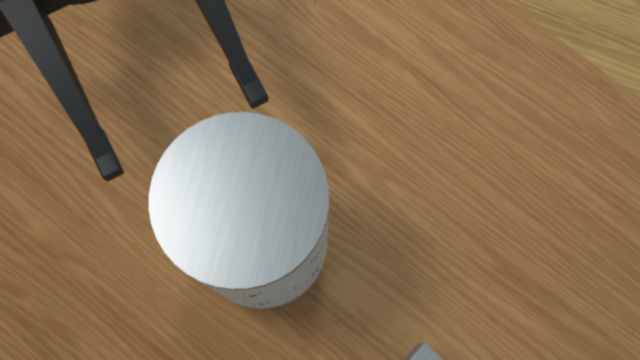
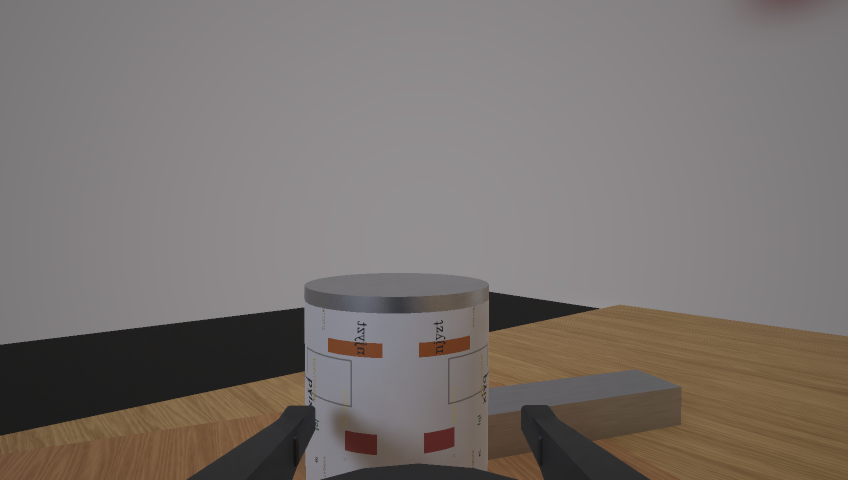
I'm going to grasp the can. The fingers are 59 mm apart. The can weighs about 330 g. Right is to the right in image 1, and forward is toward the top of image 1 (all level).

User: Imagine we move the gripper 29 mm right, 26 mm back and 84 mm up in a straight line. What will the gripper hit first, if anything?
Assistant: Nothing
